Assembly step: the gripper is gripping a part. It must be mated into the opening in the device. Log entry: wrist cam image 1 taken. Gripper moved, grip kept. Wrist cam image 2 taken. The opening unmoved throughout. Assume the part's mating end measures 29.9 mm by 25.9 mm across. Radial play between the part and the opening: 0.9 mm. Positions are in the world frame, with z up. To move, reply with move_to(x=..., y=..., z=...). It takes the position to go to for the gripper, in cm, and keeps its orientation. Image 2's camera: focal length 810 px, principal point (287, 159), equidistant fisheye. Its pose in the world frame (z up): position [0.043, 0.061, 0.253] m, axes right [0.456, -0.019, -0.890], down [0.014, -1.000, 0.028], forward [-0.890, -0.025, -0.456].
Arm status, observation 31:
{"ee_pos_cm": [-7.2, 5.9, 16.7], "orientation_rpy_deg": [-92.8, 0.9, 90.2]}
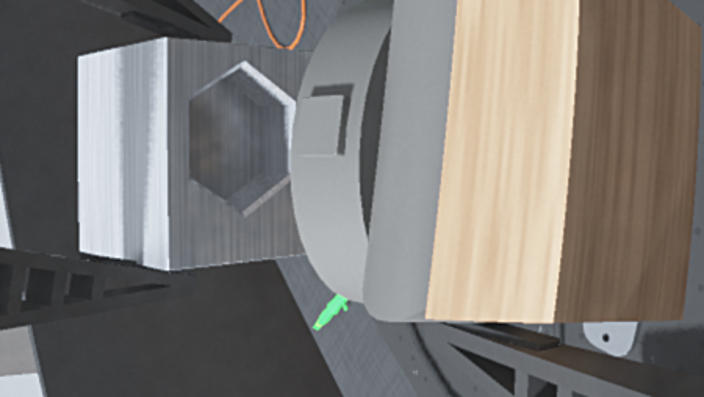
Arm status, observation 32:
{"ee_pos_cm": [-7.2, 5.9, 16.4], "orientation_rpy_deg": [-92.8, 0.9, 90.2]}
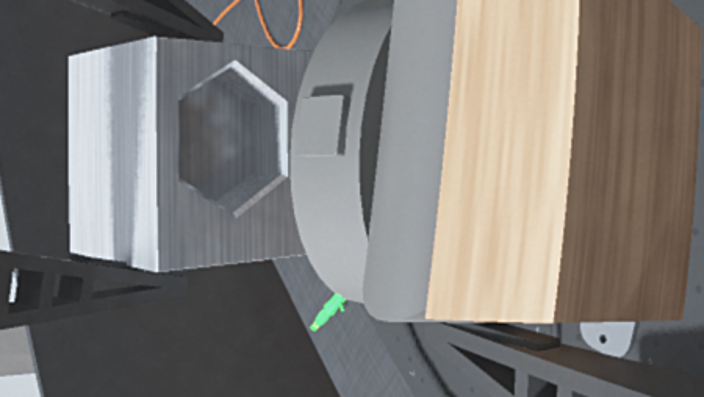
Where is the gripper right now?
[-7.2, 5.9, 16.4]
